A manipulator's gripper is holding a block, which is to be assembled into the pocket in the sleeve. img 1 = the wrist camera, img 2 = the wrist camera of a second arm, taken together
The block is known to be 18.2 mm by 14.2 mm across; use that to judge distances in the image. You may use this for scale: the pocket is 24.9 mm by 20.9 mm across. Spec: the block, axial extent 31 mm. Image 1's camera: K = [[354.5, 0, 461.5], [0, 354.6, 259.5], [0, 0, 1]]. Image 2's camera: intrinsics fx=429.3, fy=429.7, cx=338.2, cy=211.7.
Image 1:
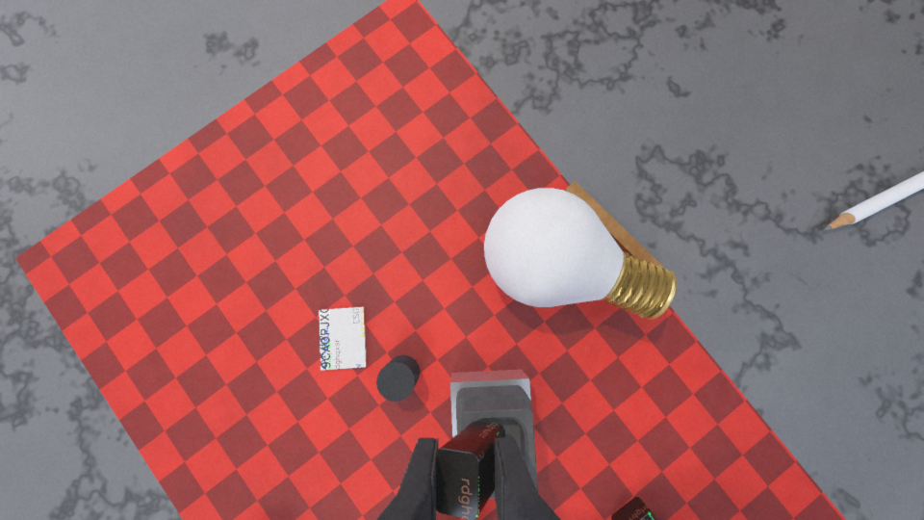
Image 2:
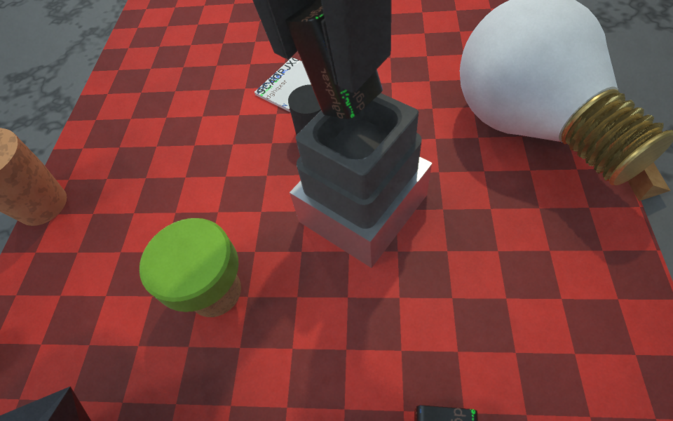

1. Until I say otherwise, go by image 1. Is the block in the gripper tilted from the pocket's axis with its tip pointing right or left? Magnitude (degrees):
20° right
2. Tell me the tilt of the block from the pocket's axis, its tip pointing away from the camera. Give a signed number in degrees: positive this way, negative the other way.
8
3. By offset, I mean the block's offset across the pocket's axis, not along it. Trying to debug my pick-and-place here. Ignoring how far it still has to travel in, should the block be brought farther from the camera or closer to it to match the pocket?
Farther
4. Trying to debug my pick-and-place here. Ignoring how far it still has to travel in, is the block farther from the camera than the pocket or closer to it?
Closer
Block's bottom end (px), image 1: [487, 447]
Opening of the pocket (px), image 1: [498, 454]
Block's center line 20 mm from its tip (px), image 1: [469, 468]
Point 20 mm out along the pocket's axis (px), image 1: [505, 480]
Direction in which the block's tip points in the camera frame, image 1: [0.36, 0.15, 0.92]
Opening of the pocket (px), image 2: [357, 123]
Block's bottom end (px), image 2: [352, 101]
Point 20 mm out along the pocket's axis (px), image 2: [354, 75]
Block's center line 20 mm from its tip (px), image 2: [332, 43]
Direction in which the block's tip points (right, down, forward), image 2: [0.32, 0.71, 0.63]
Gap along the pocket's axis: 4.0 mm
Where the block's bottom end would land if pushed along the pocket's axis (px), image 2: [353, 110]
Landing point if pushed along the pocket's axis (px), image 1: [486, 443]
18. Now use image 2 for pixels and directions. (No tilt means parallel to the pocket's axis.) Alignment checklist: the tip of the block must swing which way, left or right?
left
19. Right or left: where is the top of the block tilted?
left
